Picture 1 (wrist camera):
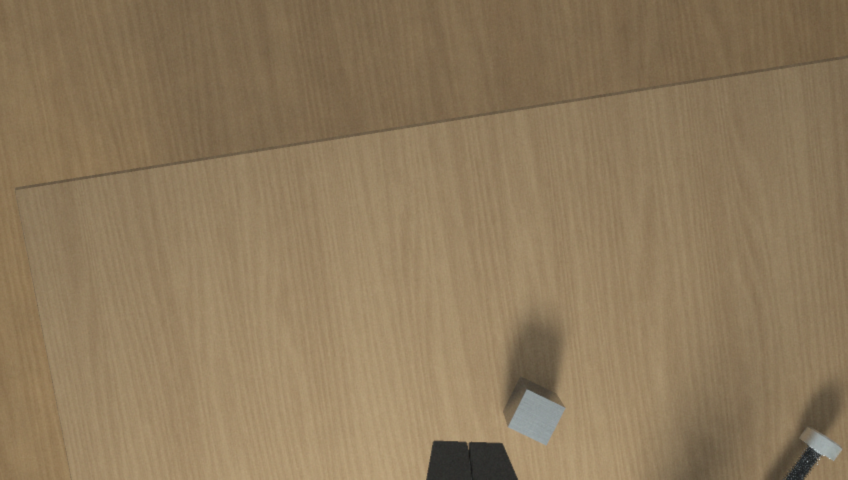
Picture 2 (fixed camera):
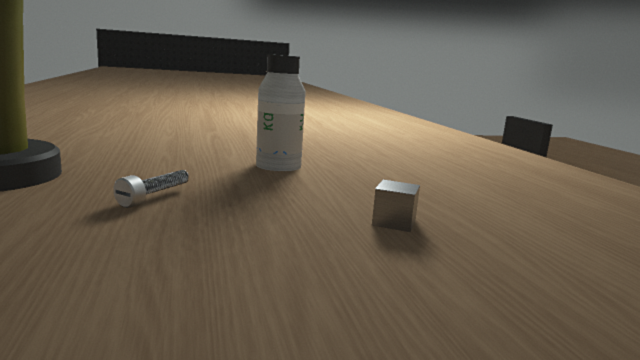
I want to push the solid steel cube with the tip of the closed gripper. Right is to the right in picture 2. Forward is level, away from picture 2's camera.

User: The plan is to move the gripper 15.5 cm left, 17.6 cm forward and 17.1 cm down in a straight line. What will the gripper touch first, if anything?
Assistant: The bottle
